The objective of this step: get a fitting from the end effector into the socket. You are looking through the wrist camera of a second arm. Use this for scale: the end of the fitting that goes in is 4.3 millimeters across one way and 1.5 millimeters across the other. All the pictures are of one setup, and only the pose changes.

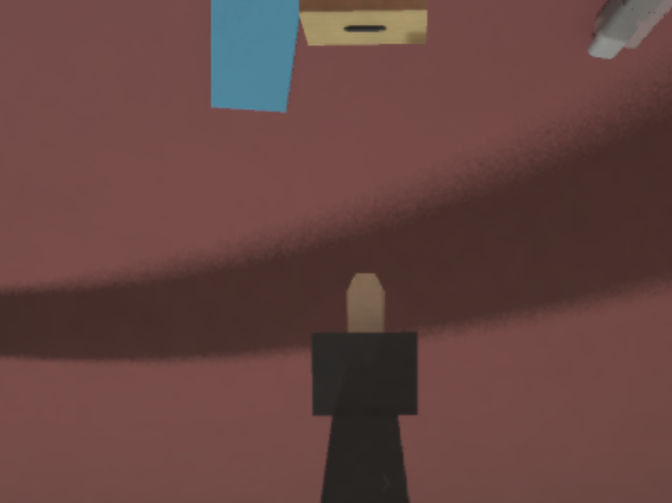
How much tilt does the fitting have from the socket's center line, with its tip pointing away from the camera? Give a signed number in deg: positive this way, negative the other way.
0
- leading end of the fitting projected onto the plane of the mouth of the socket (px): (365, 28)
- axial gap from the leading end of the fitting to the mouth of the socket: 27.8 mm

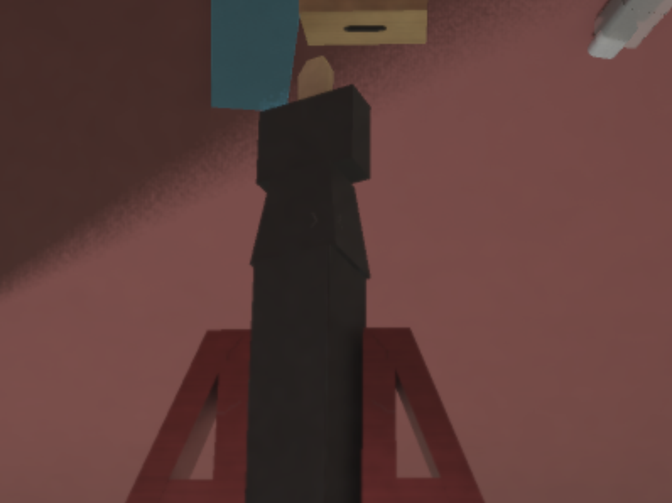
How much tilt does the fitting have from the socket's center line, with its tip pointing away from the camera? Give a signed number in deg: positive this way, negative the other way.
22
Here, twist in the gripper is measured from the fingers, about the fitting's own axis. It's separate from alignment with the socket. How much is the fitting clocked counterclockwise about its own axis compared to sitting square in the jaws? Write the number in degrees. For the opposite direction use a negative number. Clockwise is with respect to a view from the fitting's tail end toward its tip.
23
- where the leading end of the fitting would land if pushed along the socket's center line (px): (315, 37)
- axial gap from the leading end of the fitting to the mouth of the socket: 2.6 mm
